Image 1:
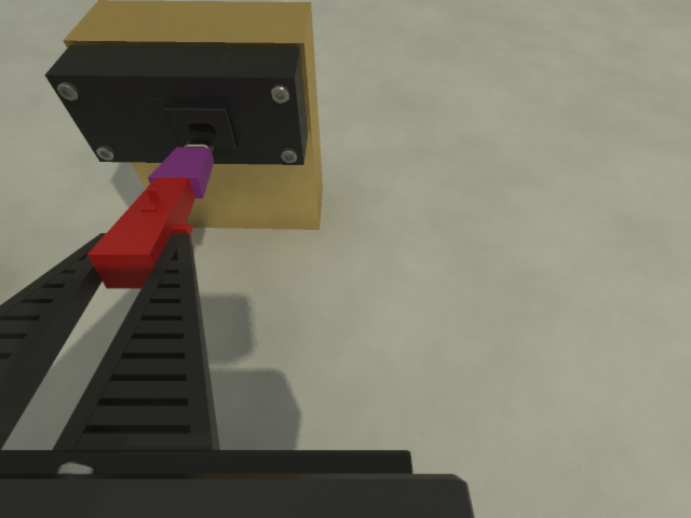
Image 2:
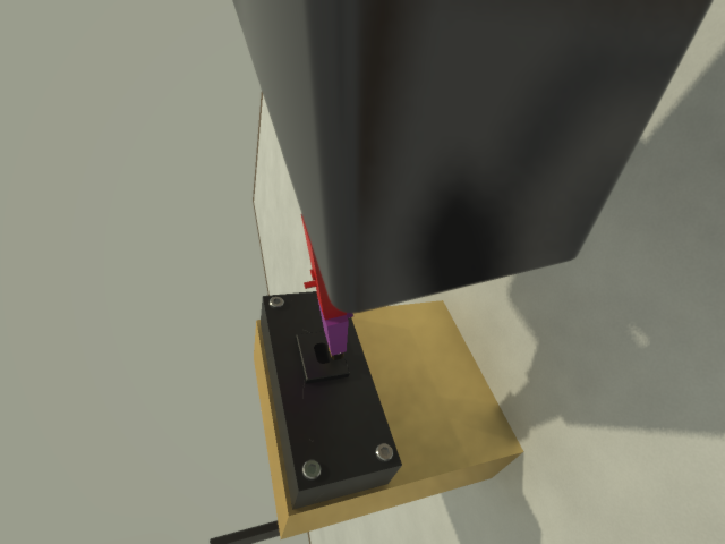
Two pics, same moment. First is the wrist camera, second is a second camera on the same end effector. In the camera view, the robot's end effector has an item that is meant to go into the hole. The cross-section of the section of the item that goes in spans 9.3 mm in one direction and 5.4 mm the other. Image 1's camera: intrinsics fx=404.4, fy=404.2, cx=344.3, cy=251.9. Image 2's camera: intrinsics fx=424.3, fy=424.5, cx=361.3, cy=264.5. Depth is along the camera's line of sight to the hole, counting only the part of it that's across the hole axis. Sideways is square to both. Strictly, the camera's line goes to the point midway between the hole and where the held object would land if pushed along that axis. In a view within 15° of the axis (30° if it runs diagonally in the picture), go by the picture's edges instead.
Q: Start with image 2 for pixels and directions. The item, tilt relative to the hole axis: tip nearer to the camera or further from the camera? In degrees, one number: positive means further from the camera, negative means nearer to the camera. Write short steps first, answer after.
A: Tip at [335, 350]
30 mm back along its center line: [332, 306]
If it were straight, that would be at [350, 305]
The difference has a component of 5.1 px nearer to the camera
At about 2.09 px/mm, that's 5.1 / 2.09 = 2.4 mm
Its back end leans asin(2.4 / 30) = 5° that way, so its tip points further from the camera
Answer: 5
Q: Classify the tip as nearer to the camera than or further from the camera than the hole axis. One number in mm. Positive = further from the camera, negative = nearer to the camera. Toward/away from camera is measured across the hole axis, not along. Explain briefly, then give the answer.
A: Image 2: tip at [335, 350], hole at [322, 353]
Image 1: tip at [200, 145], hole at [202, 130]
Let g be the gap along the axis, d the offset away from image 2's camera, and s the offset to the right in image 2
s ≈ 5.1 mm
In image 2 it looks 2.3 mm out along the axis: 0.56 g + 0.83 d - 0.02 s = 2.3
In image 1 it looks 5.4 mm out along the axis: 0.66 g - 0.04 d + 0.75 s = 5.4
Solving: g = 2.5 mm, d = 1.2 mm
Answer: 1.2
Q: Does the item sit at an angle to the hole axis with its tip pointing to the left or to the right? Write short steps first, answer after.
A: Tip at [335, 350]
30 mm back along its center line: [332, 306]
If it were straight, that would be at [350, 305]
The difference has a component of 16.9 px to the left
At about 2.74 px/mm, that's 16.9 / 2.74 = 6.2 mm
Its back end leans asin(6.2 / 30) = 12° that way, so its tip points to the right
Answer: right
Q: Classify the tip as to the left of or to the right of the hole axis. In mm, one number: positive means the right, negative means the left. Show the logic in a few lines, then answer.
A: Tip at [335, 350], hole at [322, 353]
Gap along the axis ≈ 2.6 mm
Pushed straight in, it lands at [334, 354]
Its miss has a component of 12.1 px to the right
Scale that way ≈ 2.4 px/mm
Offset = 12.1 / 2.4 = 5.0 mm
Answer: 5.0
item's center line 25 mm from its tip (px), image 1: [180, 180]
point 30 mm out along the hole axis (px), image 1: [180, 187]
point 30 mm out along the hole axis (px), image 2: [334, 307]
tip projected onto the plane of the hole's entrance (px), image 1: [202, 141]
